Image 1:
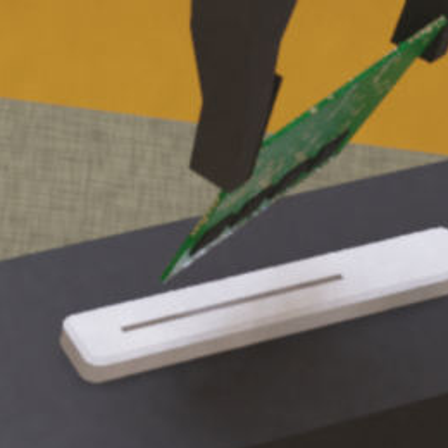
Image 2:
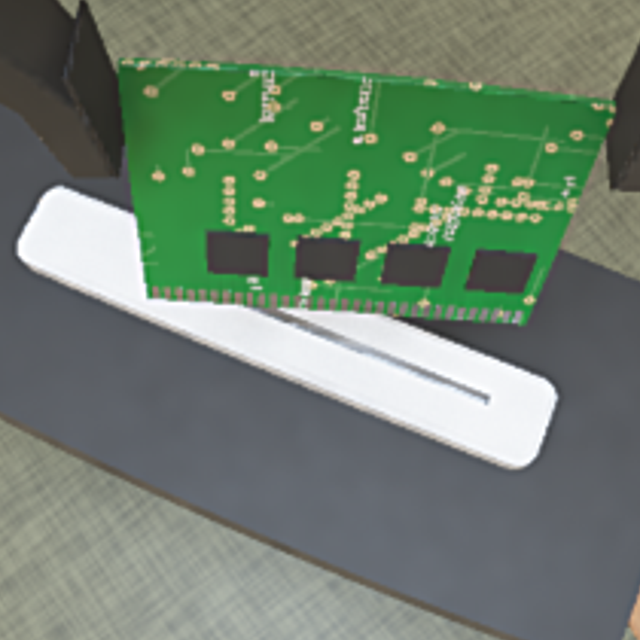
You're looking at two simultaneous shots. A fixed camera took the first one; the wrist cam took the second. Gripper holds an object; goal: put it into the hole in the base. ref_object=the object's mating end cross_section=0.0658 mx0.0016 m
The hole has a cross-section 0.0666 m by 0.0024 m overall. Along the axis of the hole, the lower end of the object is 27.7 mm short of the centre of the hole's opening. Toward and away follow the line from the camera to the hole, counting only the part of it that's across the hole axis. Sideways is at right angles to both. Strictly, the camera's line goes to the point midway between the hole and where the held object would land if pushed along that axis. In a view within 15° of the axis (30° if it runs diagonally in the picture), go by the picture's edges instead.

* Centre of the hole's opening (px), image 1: [234, 302]
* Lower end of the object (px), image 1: [250, 215]
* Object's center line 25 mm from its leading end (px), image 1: [296, 155]
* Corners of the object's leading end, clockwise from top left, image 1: [161, 275], [329, 154], [334, 158], [166, 280]
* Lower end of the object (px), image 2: [338, 308]
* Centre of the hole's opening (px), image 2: [336, 338]
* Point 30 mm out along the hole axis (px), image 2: [332, 288]
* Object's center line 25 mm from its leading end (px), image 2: [352, 211]
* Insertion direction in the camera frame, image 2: [-0.03, 0.30, 0.95]
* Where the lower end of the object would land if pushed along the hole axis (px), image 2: [340, 352]
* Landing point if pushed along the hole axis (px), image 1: [223, 298]

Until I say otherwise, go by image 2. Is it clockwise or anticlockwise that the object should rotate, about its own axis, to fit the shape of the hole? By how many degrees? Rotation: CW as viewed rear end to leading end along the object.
Clockwise, 21 degrees

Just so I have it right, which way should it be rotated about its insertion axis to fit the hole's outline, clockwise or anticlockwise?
Clockwise

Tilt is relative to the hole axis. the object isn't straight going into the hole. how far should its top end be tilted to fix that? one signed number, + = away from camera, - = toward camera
-17°

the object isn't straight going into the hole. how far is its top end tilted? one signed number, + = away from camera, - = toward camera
+17°

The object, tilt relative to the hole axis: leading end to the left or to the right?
Left

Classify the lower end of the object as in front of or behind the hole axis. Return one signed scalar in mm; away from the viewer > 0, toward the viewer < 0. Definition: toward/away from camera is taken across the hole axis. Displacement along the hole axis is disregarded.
-3
